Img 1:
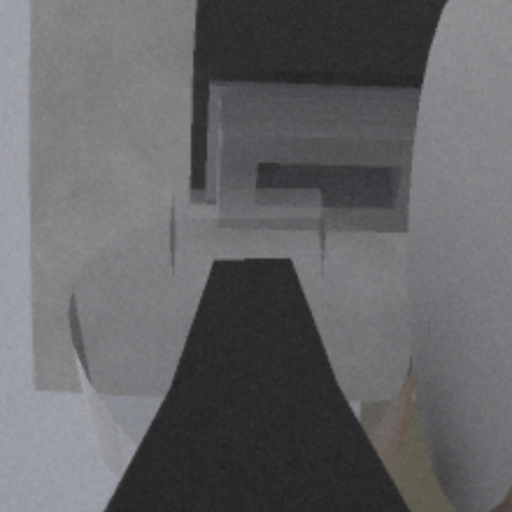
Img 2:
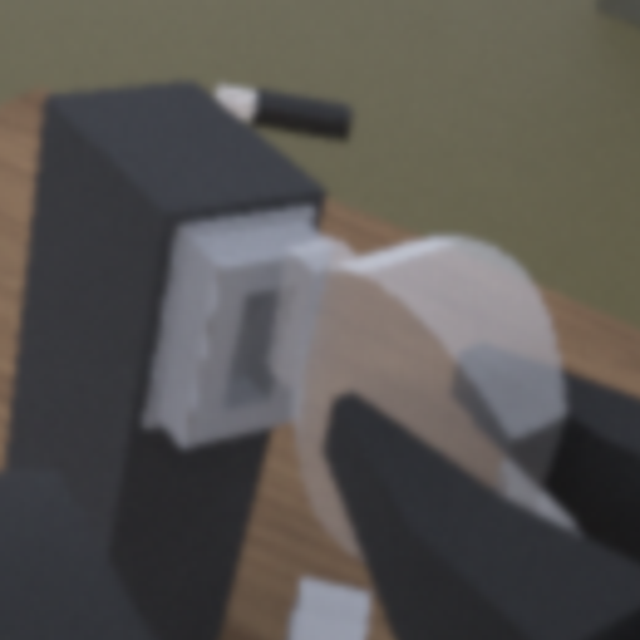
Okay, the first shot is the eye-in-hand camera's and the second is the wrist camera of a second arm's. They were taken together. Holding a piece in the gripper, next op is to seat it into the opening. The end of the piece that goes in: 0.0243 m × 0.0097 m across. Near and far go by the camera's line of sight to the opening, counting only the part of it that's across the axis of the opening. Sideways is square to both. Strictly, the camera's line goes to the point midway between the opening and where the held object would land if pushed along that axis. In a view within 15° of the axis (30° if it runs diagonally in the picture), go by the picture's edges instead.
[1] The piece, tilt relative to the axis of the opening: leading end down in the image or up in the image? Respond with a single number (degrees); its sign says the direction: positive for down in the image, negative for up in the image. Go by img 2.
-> 4

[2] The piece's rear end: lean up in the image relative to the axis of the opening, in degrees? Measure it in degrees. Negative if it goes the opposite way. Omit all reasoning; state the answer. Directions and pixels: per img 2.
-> 4

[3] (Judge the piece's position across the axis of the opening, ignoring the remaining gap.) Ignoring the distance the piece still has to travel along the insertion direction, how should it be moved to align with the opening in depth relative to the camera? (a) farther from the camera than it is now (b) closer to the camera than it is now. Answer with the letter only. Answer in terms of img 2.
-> a

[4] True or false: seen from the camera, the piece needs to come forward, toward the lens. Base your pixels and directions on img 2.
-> False

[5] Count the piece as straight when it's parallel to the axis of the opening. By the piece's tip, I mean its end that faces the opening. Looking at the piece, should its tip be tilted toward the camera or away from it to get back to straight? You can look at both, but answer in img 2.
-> away

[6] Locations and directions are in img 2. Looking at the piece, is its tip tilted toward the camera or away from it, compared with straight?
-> toward

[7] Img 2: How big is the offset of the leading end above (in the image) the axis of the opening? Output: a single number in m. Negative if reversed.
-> 0.0108

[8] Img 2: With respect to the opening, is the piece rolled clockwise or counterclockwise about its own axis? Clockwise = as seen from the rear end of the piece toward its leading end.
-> counterclockwise

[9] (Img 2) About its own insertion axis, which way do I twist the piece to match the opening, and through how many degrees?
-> Clockwise, through 4 degrees.
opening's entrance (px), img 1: x=328, y=186
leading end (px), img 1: x=247, y=209
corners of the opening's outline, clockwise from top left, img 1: x=258, y=162, x=404, y=166, x=394, y=209, x=254, y=205
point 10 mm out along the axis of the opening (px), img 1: x=332, y=229
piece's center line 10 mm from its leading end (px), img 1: x=247, y=251
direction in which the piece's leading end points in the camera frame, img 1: [-0.01, -0.56, 0.83]
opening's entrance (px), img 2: x=258, y=350
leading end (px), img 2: x=298, y=302
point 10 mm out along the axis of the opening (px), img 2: x=288, y=381
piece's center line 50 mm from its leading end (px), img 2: x=499, y=471
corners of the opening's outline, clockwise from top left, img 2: x=245, y=294, x=296, y=285, x=269, y=401, x=221, y=412
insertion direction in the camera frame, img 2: [-0.41, -0.57, 0.72]
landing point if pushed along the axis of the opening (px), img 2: x=276, y=281
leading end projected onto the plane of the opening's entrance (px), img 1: x=247, y=180
